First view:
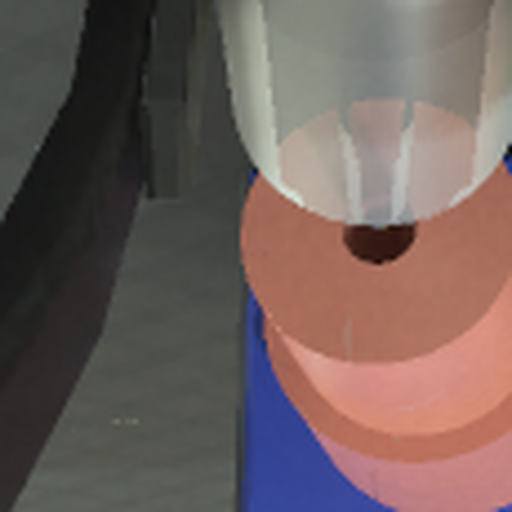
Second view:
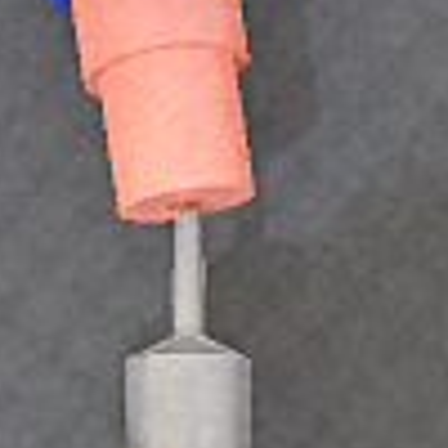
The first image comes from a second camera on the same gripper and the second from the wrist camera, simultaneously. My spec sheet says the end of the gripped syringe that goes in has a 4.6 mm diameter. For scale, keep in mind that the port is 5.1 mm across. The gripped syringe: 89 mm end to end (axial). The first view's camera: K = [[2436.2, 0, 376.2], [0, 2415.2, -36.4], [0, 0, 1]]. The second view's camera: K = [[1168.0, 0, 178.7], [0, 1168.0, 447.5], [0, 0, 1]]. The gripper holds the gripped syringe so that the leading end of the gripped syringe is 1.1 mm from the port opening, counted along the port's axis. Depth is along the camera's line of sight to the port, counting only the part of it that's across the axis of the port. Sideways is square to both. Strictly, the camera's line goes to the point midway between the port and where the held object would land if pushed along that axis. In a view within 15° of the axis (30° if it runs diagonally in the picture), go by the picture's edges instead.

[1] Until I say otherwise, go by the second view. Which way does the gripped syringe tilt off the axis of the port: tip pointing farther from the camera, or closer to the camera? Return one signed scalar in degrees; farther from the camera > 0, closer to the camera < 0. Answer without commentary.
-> 1
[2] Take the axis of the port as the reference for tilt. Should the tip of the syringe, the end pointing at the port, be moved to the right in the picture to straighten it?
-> No
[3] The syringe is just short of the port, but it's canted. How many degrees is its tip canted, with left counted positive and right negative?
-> -9°
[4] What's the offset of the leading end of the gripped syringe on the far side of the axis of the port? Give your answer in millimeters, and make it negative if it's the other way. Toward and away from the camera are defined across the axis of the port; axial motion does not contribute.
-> 1
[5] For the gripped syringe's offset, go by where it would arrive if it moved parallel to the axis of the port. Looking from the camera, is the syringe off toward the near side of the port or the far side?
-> Far side
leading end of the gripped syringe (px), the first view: [376, 201]
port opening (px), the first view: [379, 228]
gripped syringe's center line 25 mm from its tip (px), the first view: [376, 59]
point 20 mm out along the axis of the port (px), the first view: [327, 117]
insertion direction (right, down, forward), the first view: [0.15, 0.43, 0.89]
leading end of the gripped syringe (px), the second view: [188, 214]
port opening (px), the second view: [187, 204]
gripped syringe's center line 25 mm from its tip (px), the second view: [188, 393]
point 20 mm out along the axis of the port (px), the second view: [209, 347]
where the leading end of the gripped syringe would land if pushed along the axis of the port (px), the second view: [187, 206]
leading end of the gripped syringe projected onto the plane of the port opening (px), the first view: [379, 207]
